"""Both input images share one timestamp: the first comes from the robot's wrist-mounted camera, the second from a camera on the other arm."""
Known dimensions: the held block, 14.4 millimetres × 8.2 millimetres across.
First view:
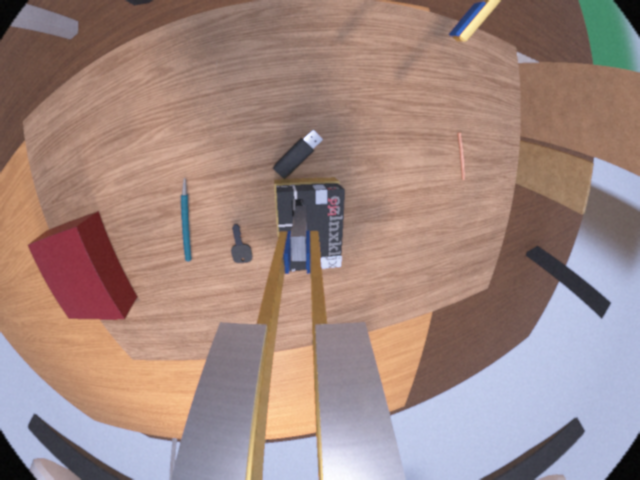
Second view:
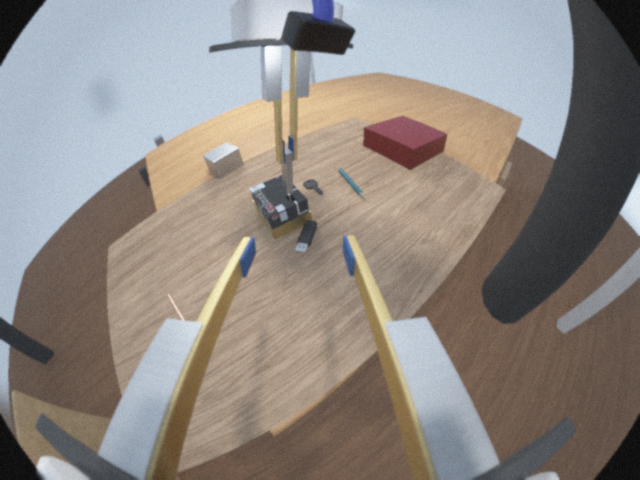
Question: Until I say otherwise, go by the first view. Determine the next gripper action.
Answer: Tilt the held block's rear end 7° right and 4° to the far side, pivoting on its tip. Move the held block 1.0 mm left and 1.4 mm to the near side. Then push it straight in.
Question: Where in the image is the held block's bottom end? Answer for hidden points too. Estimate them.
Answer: (301, 215)
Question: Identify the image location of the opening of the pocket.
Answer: (297, 208)
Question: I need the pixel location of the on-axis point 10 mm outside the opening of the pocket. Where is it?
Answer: (298, 212)
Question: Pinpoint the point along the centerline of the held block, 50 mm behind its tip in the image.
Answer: (298, 246)
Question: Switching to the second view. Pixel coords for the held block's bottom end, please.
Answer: (287, 190)
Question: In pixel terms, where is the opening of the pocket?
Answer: (291, 198)
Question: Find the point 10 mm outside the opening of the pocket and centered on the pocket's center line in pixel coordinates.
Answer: (289, 192)
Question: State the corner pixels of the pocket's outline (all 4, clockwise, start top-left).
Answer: (285, 196), (291, 193), (297, 200), (290, 203)
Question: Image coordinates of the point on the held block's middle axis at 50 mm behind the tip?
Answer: (286, 154)
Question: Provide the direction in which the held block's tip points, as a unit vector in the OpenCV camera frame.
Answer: [-0.06, 0.67, 0.74]
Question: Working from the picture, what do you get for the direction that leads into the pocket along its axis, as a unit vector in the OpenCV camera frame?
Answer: [0.09, 0.64, 0.77]
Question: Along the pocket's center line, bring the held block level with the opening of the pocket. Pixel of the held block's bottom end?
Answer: (289, 198)
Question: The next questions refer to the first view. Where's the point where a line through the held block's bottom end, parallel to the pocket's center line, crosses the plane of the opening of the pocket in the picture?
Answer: (299, 209)
